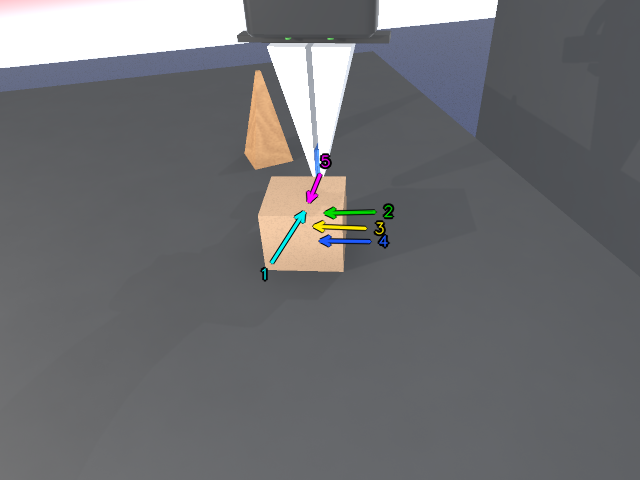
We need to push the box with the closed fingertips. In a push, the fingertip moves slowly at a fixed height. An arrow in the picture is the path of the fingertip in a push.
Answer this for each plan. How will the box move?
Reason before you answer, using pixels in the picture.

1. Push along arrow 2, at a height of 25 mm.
Center of mass: (306, 222)
Path: (374, 212) to (326, 213)
Looking along the push, its line passes 18 mm right of the center of mass.
Pushing on the right turns it counterclockwise.
Answer: It slides, and turns counterclockwise by about 15° (seen from above).
